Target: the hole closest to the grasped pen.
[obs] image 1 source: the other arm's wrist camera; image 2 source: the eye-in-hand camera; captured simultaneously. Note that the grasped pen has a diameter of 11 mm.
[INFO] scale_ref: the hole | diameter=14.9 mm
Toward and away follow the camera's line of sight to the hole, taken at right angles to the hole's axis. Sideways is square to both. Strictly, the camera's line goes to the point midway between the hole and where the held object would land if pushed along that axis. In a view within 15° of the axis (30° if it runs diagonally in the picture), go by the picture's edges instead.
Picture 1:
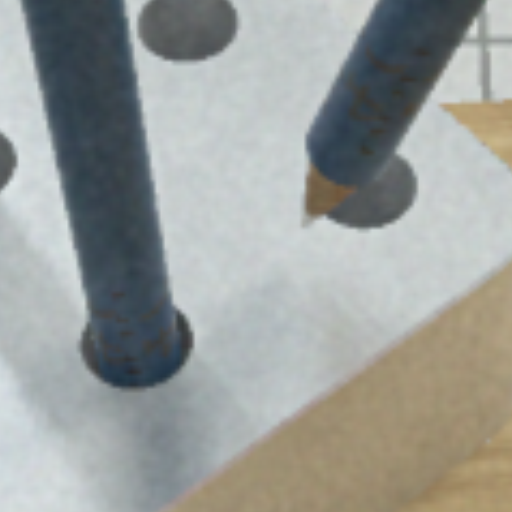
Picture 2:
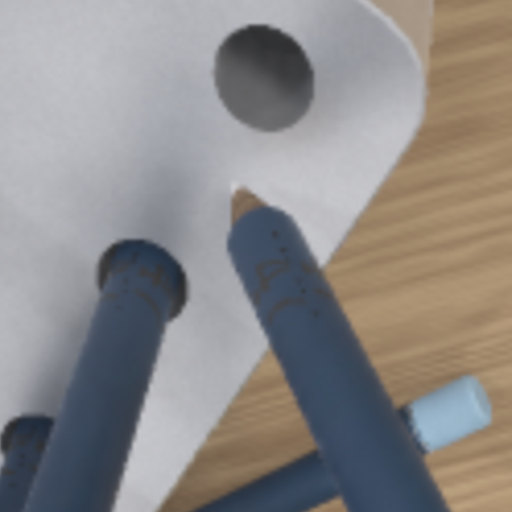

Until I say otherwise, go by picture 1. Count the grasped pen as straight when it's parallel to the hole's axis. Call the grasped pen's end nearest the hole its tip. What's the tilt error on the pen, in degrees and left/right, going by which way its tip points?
18° left
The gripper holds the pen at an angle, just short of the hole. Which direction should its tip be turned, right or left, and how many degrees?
Right, 18 degrees
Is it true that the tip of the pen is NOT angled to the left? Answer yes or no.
no
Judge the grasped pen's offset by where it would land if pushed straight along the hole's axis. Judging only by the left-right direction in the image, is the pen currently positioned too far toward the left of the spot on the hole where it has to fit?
Yes
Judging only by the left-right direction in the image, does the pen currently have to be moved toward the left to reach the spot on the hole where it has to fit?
No
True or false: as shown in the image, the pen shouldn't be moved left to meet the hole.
True
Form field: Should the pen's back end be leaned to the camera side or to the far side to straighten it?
The back end should be leaned 6° to the far side.
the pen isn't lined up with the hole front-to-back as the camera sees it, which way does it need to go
back, away from the camera
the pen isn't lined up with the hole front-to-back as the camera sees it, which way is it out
forward, toward the camera
